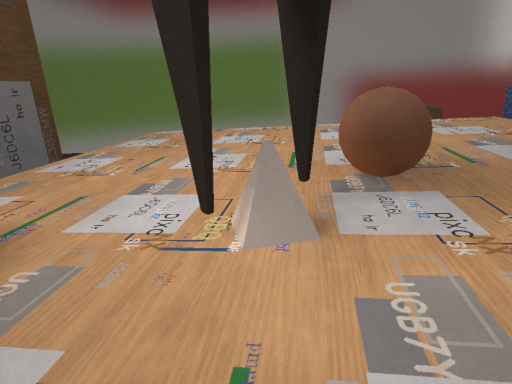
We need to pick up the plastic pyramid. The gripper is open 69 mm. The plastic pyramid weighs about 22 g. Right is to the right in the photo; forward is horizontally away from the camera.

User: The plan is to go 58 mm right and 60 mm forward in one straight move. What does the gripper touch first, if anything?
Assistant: The plastic pyramid
